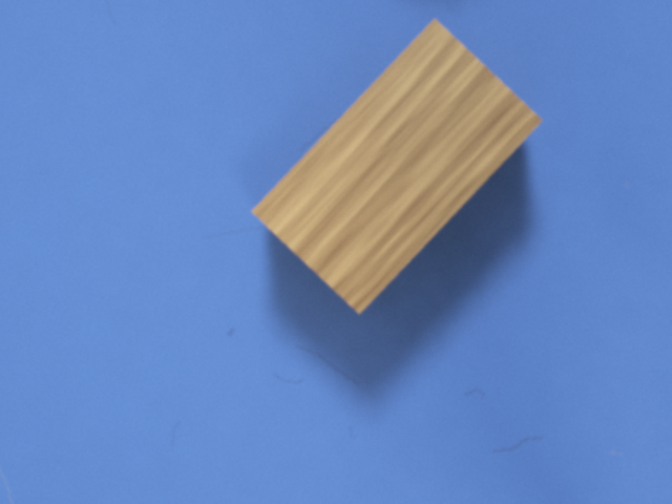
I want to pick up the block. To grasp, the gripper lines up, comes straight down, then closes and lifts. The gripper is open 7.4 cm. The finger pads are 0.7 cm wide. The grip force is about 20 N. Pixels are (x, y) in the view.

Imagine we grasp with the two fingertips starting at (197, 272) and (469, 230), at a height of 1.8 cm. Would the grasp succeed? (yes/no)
no
